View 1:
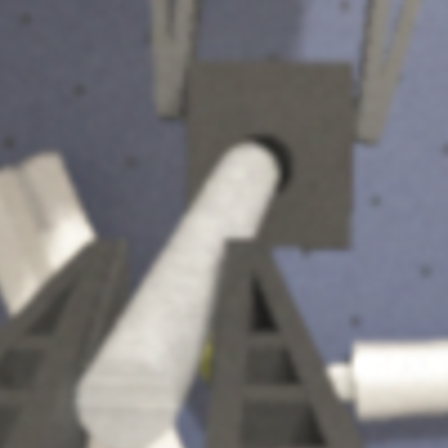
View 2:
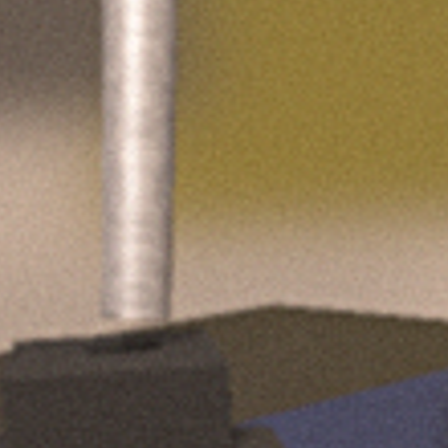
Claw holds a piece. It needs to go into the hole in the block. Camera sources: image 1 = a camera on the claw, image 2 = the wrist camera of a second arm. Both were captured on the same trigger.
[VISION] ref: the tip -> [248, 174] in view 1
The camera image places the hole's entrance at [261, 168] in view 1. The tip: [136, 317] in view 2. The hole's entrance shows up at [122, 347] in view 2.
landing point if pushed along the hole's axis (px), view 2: [137, 345]
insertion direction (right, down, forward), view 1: [0.01, -0.14, 0.99]
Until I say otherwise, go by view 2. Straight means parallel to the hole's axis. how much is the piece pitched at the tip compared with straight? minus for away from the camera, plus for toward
+8.7°
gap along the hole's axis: 3 mm
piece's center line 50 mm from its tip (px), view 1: [180, 301]
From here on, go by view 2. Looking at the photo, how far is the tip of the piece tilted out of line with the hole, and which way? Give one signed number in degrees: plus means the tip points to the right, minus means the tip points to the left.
-4.8°
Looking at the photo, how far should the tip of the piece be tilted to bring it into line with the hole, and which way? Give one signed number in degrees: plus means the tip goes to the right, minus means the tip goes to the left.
4.8°
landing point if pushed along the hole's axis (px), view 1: [248, 172]
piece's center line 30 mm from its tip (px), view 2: [141, 16]
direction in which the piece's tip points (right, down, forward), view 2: [-0.02, 0.99, 0.10]
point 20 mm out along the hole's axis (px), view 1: [257, 182]
